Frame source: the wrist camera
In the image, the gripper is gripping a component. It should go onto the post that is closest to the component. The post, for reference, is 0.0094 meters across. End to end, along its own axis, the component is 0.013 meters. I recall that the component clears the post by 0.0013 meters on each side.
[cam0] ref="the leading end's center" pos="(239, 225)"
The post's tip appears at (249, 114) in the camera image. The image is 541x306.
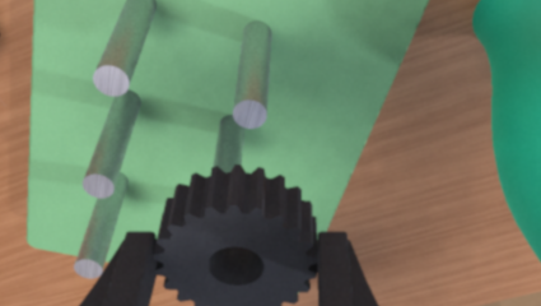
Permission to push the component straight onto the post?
Yes. It's lined up and straight, so guide it straight on.
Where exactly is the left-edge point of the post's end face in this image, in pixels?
(232, 112)
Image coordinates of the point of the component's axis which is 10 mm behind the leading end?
(237, 256)
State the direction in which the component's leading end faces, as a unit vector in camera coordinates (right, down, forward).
[0.00, -0.66, 0.75]
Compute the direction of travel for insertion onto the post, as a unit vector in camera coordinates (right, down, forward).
[0.00, -0.66, 0.75]
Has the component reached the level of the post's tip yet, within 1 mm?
No
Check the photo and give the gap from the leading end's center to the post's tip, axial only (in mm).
43.5 mm
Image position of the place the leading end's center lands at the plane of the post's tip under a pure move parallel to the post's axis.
(249, 116)
